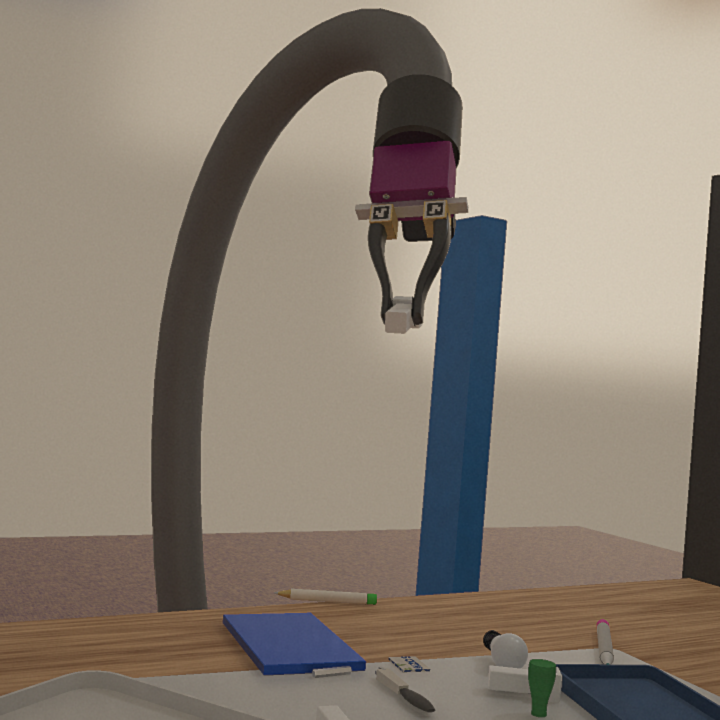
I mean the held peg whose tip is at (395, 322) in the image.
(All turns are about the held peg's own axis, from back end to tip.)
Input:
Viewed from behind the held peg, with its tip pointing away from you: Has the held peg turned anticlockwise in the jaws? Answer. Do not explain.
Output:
Yes
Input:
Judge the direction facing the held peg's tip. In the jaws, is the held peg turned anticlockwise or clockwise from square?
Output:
Clockwise
